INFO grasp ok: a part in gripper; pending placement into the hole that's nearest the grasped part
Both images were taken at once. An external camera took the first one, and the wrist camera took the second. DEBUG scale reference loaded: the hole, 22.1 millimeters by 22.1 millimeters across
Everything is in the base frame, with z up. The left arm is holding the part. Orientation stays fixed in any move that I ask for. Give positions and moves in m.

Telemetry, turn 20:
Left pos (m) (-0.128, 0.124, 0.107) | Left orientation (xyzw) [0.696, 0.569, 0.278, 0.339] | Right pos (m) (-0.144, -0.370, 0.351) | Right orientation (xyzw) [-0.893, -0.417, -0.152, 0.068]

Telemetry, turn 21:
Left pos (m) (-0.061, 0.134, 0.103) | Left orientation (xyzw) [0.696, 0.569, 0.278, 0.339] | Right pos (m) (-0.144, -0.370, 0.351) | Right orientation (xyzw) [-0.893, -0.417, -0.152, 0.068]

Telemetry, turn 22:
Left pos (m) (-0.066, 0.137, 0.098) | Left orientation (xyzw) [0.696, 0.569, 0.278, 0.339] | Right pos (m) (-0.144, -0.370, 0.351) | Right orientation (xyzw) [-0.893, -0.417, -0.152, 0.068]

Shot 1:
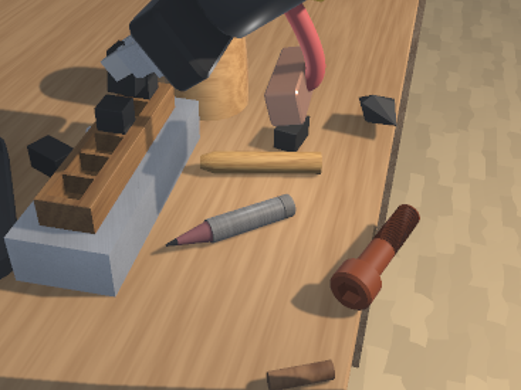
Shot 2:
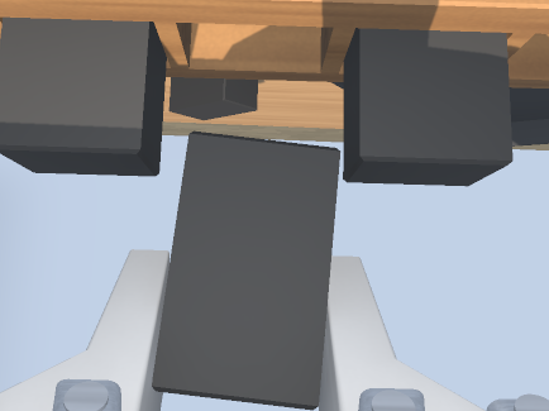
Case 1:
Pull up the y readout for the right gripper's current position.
-0.370

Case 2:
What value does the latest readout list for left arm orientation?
[0.696, 0.569, 0.278, 0.339]

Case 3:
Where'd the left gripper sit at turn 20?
(-0.128, 0.124, 0.107)

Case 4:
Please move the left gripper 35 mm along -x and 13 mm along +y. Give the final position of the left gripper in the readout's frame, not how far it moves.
(-0.101, 0.150, 0.098)
